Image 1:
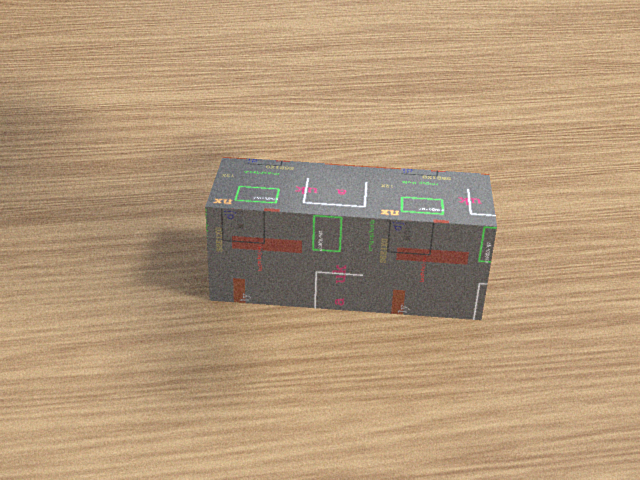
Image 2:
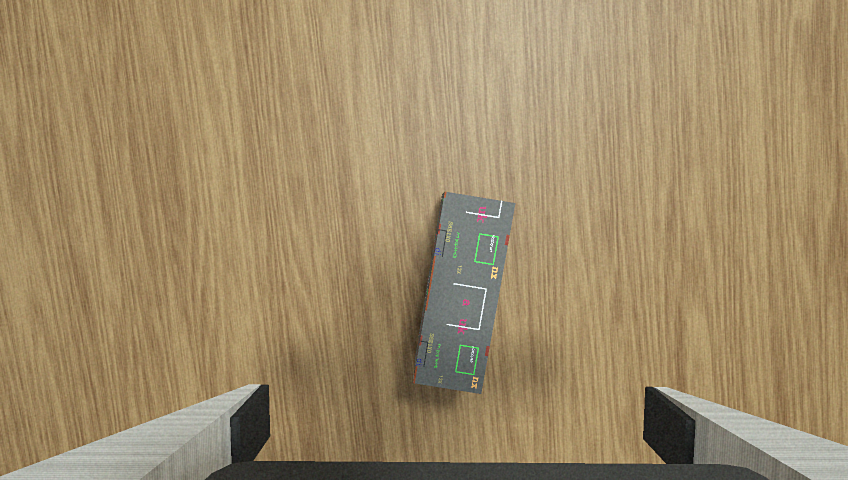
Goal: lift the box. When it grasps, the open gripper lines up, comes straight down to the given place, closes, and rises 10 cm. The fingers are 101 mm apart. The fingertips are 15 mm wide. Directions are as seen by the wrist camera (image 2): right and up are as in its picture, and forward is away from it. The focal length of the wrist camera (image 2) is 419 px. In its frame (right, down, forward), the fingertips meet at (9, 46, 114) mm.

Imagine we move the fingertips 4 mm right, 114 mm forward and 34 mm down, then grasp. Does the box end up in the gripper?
No.
